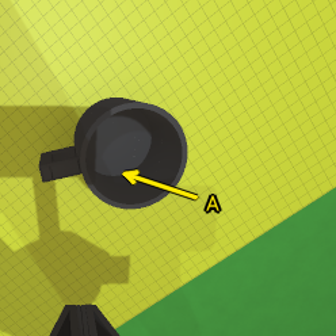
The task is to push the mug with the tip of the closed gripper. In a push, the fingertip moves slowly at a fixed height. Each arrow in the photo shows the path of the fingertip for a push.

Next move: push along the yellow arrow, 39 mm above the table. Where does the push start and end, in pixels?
From [195, 197] to [125, 173]

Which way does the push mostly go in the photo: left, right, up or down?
left

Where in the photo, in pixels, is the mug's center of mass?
[113, 148]

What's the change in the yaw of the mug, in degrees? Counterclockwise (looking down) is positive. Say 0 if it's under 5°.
-26
